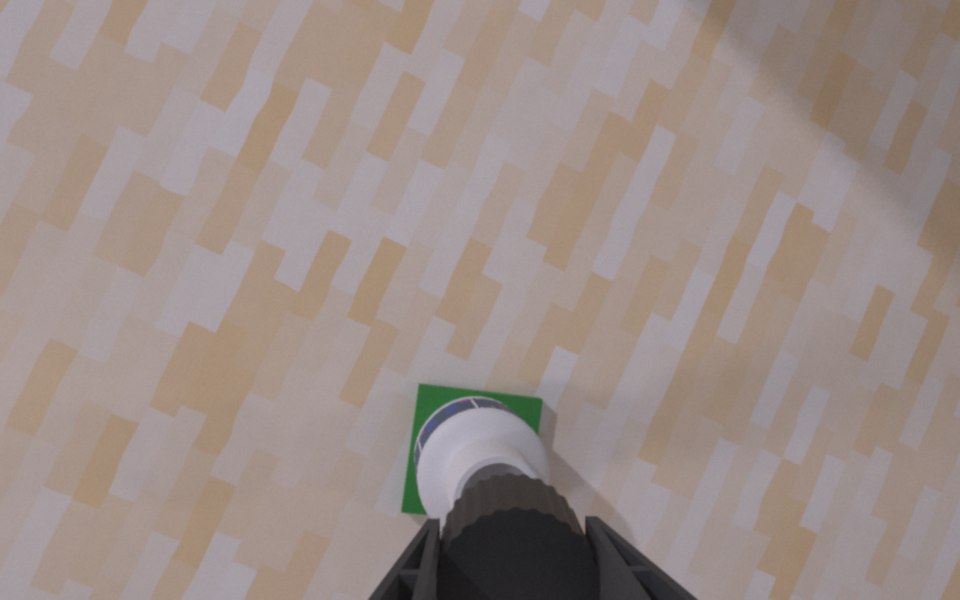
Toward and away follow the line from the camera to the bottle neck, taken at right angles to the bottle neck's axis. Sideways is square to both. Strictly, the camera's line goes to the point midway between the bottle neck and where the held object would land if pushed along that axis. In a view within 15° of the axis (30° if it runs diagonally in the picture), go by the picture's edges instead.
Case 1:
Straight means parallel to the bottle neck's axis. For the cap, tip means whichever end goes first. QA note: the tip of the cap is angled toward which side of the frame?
Right

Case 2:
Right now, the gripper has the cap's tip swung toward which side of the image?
Right

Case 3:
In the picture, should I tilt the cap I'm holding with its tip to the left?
Yes

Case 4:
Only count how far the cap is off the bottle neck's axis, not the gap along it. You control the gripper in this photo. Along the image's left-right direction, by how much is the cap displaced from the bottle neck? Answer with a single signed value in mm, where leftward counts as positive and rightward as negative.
+2 mm

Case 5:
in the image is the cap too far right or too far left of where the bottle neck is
too far left

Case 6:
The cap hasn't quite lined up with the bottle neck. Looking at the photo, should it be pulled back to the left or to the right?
It should be pulled back to the right.
